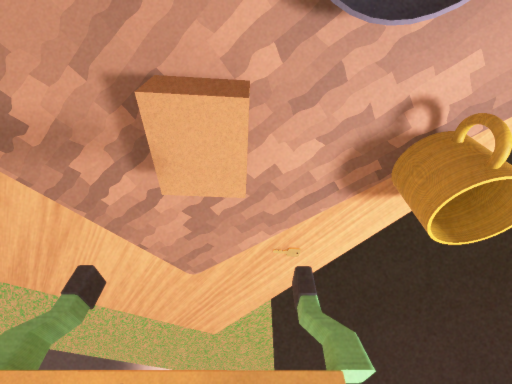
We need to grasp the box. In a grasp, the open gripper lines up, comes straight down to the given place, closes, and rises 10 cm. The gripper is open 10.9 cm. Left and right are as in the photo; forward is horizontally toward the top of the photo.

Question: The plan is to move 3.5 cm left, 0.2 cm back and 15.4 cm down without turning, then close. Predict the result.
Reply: A finger hits the box on the way in.

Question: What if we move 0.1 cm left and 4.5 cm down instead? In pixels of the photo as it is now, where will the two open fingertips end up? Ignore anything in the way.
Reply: [131, 216] and [284, 217]
